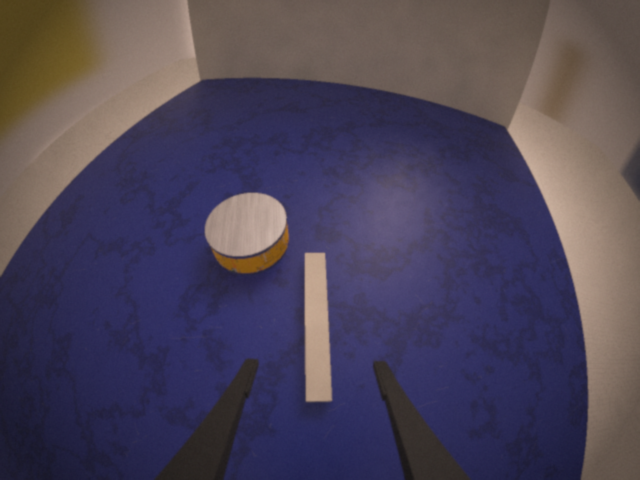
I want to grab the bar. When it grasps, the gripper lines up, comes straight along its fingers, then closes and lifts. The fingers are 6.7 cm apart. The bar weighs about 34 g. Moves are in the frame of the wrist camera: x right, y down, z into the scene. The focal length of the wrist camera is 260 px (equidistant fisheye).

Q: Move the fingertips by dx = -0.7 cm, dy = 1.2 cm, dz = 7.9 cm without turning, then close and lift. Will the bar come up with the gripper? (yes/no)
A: yes

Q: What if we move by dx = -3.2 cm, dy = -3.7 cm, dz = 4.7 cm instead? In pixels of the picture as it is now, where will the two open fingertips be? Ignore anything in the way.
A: [229, 286] and [318, 289]

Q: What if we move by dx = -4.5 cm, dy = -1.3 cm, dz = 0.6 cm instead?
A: [193, 331] and [297, 340]

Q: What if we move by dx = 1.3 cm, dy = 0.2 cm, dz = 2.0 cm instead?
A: [285, 352] and [386, 352]

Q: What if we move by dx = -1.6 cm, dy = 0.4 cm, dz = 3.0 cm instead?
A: [247, 346] and [342, 350]

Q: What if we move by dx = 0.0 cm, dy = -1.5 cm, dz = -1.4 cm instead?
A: [251, 347] and [379, 349]

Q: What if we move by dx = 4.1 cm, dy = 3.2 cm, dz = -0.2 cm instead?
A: [328, 408] and [430, 399]

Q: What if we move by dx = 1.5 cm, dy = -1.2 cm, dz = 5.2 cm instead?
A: [291, 317] and [379, 318]
